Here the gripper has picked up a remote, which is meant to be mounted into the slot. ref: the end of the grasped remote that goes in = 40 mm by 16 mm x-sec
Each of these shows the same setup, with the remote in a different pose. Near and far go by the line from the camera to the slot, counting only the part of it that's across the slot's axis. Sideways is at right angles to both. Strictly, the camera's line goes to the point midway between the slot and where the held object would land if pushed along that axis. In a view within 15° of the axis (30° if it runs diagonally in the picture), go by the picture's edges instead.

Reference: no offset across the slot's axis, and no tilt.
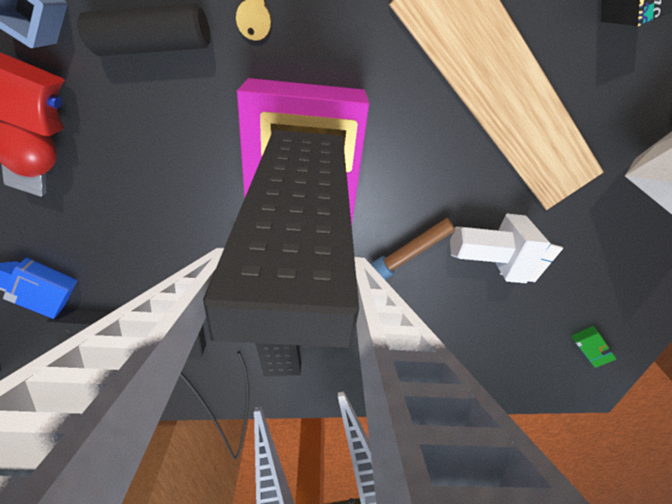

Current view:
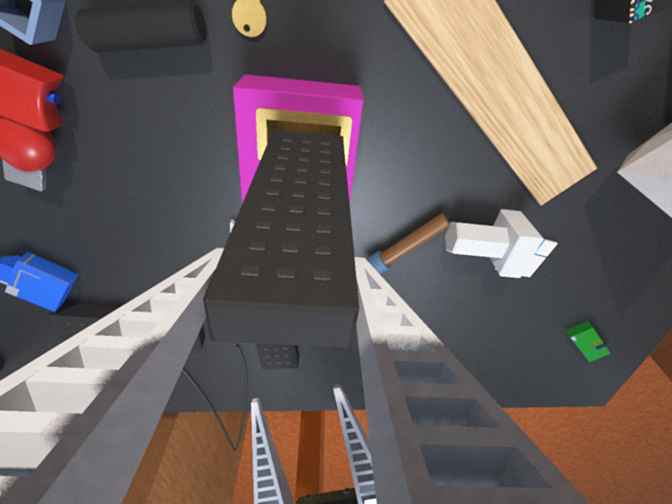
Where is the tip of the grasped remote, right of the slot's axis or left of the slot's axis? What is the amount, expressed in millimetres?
3.1 mm right
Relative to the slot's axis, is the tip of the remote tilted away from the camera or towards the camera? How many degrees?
1° away
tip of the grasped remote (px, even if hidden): [307, 145]
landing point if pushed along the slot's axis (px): [308, 141]

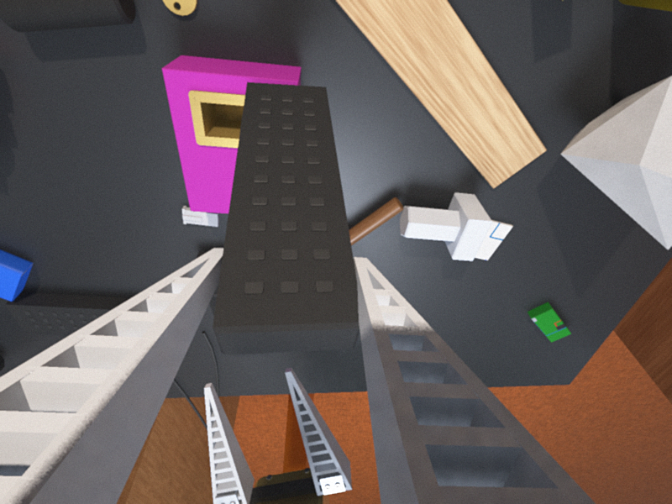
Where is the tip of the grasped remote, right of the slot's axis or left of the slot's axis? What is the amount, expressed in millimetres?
18.1 mm right
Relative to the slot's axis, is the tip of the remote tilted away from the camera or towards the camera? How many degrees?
8° towards
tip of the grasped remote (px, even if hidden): [287, 98]
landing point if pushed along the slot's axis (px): [289, 91]

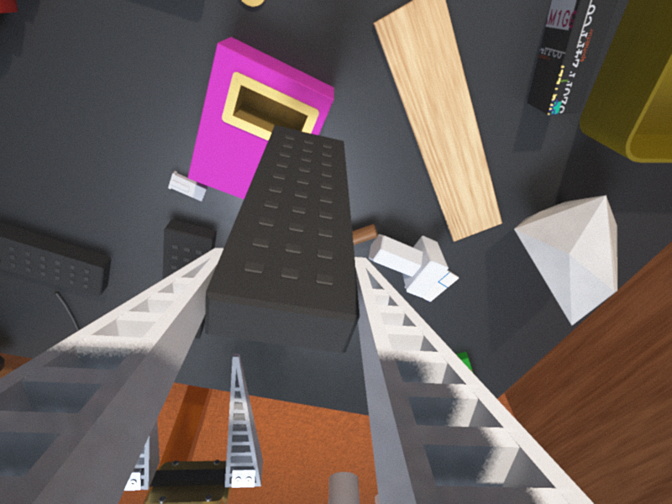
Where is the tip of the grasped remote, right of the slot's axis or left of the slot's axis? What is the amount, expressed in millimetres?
26.3 mm right
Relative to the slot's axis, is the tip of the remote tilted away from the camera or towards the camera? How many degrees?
0°
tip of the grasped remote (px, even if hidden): [307, 145]
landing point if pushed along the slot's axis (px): [309, 129]

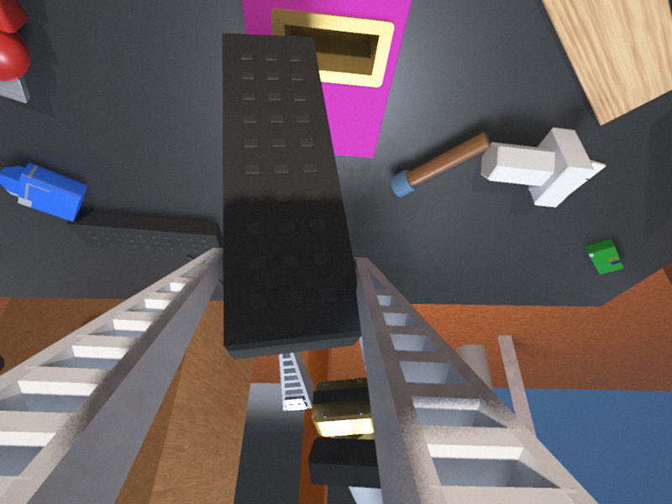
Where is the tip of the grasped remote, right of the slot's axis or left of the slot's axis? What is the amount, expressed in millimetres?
28.6 mm left
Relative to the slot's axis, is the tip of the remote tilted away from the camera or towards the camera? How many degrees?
4° towards
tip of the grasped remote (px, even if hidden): [269, 50]
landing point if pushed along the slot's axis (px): [270, 45]

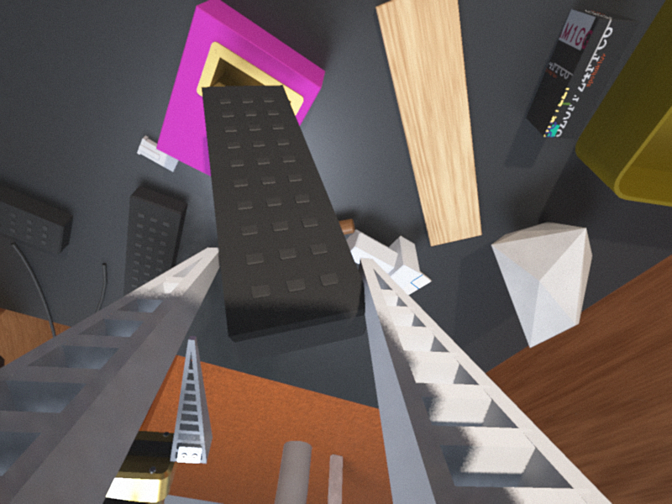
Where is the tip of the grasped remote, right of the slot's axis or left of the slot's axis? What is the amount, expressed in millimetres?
3.2 mm right
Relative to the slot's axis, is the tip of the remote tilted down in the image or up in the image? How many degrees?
9° up
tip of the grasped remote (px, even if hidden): [244, 100]
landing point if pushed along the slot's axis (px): [254, 85]

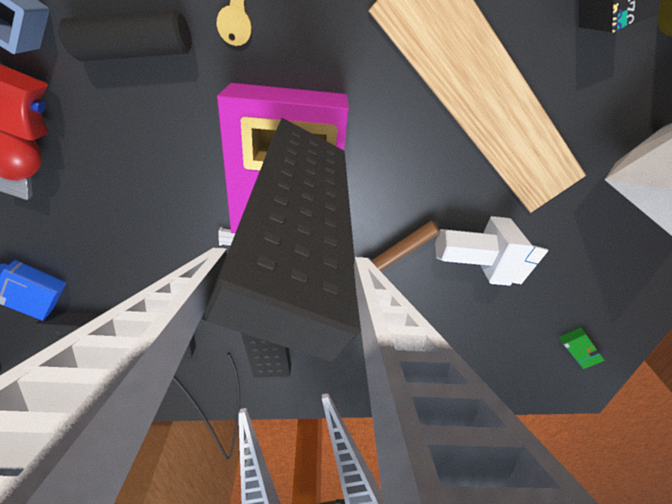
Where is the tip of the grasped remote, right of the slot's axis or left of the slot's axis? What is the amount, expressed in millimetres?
10.6 mm right
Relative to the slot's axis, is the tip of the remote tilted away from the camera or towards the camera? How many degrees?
0°
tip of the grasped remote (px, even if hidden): [308, 145]
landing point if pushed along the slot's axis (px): [308, 143]

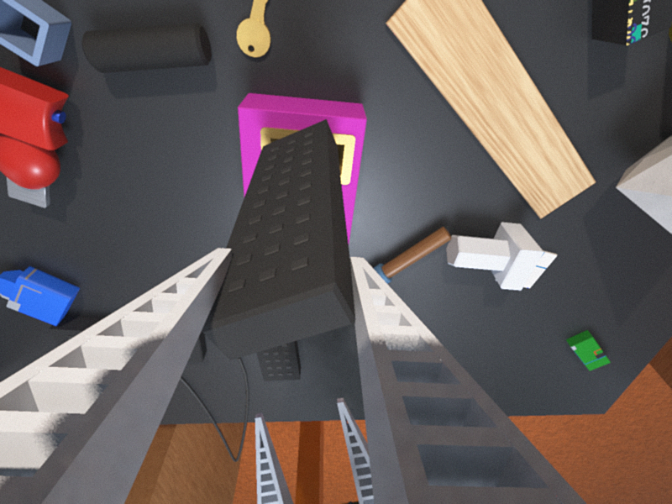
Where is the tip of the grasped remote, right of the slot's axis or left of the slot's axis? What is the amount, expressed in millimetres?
5.2 mm left
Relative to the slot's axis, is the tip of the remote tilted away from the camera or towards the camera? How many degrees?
0°
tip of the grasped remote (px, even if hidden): [300, 144]
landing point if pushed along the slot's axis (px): [300, 142]
